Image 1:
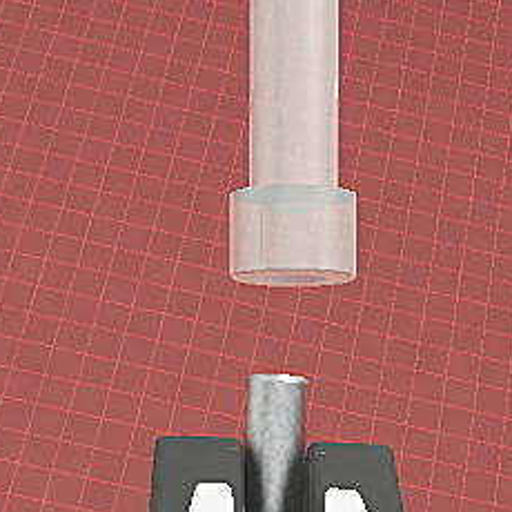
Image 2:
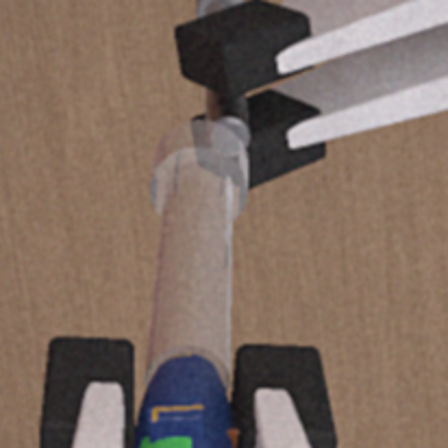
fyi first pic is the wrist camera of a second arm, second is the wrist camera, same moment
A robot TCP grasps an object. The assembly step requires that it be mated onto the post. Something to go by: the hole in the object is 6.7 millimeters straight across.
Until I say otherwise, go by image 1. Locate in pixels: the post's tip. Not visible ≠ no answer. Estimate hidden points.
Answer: (277, 375)
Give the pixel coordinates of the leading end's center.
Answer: (293, 279)
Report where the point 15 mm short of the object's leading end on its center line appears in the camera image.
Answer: (293, 132)
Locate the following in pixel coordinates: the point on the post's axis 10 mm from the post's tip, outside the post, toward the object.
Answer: (282, 274)
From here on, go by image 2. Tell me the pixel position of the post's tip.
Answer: (228, 139)
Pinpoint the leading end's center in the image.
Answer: (200, 162)
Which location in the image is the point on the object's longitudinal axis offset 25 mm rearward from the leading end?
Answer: (195, 253)
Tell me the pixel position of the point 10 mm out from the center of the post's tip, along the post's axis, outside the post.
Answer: (229, 167)
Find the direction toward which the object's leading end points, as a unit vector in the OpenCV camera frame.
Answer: [0.03, -0.54, 0.84]
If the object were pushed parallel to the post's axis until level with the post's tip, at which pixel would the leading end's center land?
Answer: (200, 134)
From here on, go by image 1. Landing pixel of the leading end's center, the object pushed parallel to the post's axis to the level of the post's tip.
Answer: (288, 376)
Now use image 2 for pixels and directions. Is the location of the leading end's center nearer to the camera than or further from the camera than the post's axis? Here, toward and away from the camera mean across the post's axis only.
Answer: nearer
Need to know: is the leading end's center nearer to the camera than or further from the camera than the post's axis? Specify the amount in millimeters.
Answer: 0.9 mm nearer
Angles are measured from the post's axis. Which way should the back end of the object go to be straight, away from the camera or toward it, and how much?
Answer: Toward the camera, 2.6 degrees.
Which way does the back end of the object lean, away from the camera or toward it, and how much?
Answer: Away from the camera, 2.6 degrees.
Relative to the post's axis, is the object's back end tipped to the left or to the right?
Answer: left
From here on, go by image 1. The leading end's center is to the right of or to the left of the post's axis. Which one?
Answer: right
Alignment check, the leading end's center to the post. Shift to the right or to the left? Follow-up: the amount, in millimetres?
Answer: 1.1 mm left
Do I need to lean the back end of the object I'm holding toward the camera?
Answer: Yes.
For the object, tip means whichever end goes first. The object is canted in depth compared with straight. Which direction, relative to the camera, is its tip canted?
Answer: Toward the camera
